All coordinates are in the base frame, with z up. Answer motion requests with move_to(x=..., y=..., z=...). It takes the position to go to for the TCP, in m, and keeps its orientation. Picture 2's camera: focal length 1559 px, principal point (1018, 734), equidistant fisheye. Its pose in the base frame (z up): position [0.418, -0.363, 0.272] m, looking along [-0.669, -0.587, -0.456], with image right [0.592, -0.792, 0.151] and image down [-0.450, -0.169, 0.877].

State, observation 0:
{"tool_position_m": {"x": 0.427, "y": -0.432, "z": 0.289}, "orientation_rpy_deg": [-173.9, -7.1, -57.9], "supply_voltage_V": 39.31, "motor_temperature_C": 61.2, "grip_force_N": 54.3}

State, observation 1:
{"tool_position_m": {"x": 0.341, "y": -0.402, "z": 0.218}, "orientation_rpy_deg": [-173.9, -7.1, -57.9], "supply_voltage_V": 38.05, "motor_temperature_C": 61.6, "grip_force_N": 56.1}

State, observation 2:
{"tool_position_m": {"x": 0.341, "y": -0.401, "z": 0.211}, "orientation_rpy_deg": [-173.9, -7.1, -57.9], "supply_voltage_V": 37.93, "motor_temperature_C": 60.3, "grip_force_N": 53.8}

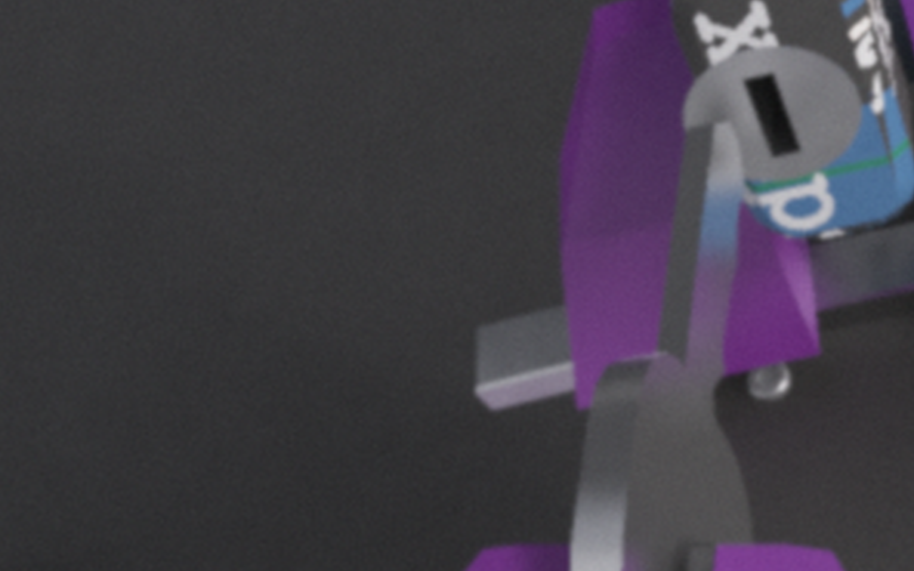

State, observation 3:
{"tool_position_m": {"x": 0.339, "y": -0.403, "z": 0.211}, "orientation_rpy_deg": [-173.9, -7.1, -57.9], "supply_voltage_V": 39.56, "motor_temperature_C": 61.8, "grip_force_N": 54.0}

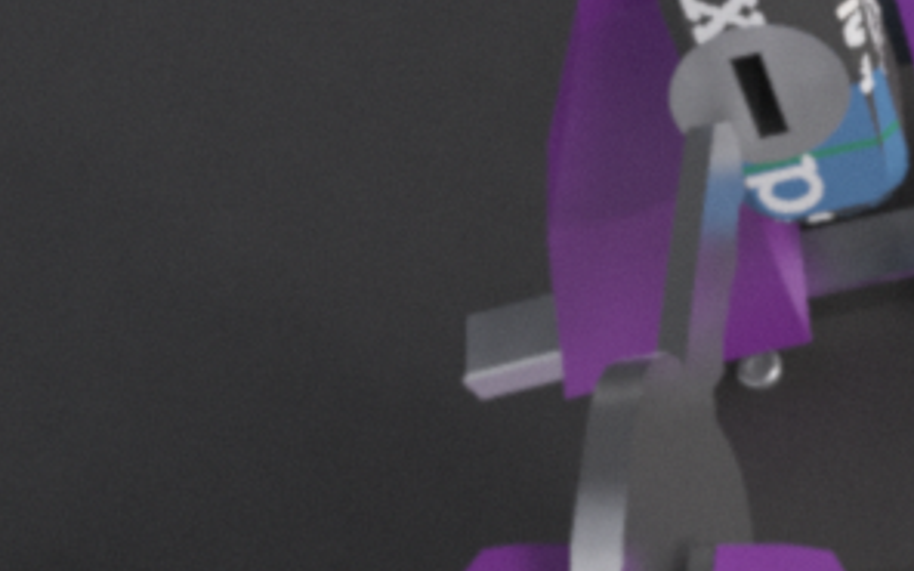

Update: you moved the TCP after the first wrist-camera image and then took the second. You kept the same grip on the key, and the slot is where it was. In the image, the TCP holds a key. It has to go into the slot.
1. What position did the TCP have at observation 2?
{"x": 0.341, "y": -0.401, "z": 0.211}
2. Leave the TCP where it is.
move_to(x=0.339, y=-0.403, z=0.211)
